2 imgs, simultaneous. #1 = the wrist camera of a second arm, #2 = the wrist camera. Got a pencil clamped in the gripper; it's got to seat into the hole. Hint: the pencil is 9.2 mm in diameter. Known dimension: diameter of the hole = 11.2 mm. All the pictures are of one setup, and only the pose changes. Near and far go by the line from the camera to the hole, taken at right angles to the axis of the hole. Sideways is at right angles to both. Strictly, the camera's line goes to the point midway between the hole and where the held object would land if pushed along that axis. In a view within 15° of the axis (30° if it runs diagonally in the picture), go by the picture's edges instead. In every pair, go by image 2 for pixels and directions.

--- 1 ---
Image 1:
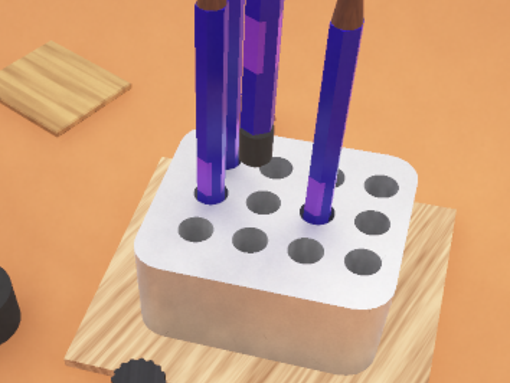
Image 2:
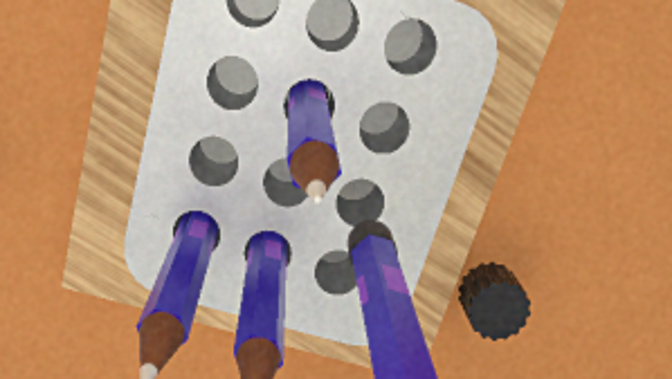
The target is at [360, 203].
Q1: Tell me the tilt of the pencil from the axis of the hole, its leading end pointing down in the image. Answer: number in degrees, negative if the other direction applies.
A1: 0
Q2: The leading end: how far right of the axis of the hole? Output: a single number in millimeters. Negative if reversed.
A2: 0
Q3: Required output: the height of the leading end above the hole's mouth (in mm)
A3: 30 mm

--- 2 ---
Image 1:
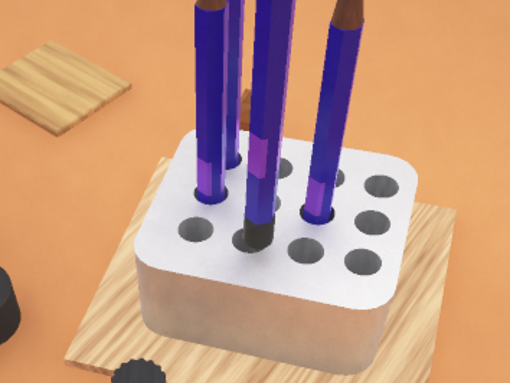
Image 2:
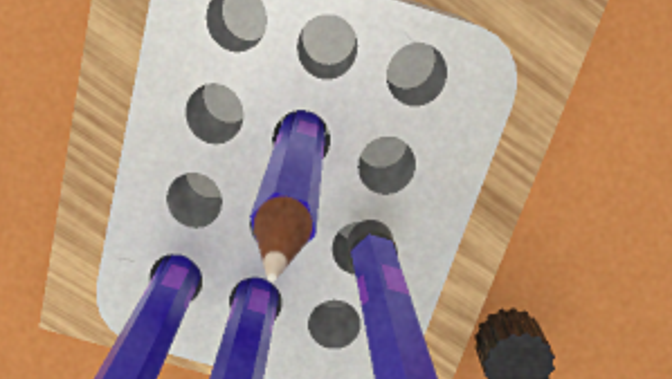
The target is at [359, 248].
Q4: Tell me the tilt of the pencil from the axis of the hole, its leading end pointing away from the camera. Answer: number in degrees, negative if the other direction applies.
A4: 0
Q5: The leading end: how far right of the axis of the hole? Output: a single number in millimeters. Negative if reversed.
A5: 2
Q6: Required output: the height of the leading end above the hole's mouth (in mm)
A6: 2 mm

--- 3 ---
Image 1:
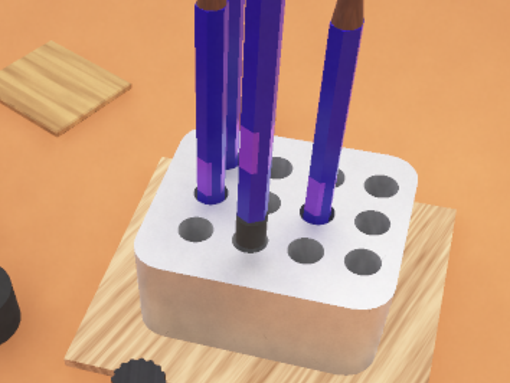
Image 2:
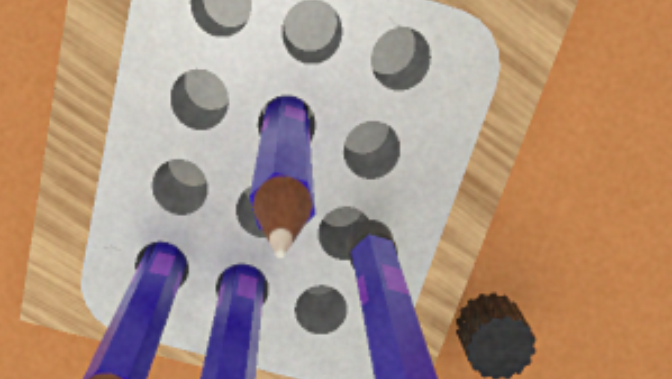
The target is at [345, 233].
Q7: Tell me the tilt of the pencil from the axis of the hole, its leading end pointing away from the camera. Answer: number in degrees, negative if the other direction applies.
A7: 0
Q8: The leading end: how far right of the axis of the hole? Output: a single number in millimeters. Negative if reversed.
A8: 5
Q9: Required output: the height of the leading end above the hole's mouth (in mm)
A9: 4 mm

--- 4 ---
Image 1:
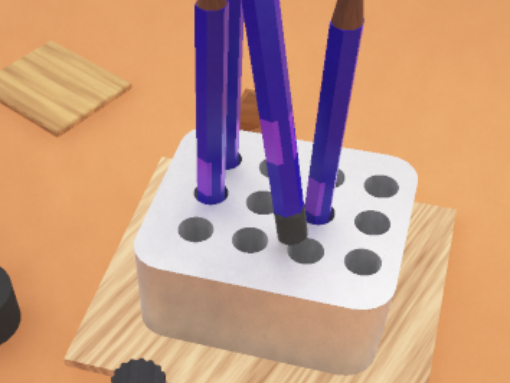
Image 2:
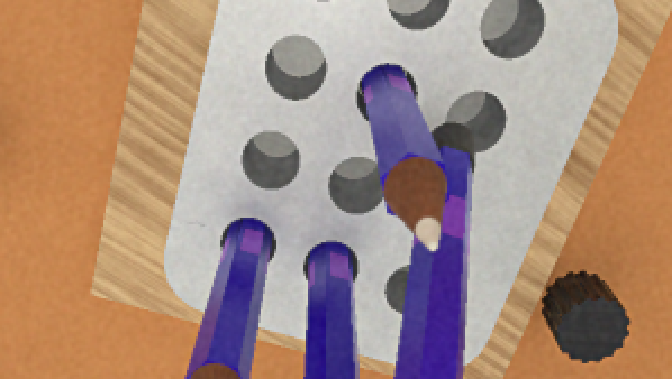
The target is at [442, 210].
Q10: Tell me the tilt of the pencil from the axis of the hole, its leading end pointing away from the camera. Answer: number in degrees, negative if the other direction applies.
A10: -6
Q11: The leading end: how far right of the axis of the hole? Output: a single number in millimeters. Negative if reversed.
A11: 6
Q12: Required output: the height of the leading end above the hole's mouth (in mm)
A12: 1 mm

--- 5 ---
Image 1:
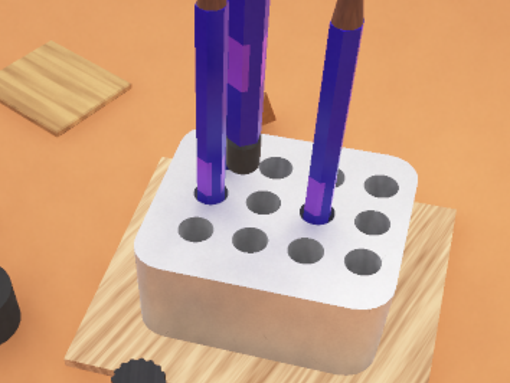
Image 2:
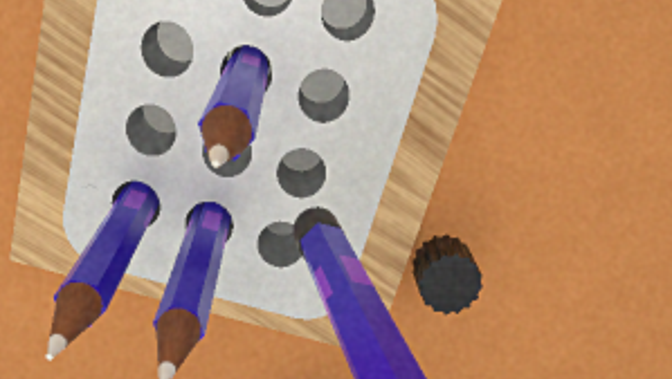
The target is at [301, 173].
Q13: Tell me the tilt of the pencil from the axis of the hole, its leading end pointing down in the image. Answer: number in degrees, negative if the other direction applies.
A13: -1
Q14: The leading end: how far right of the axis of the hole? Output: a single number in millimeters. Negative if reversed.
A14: 3
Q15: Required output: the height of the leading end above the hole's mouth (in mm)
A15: 30 mm
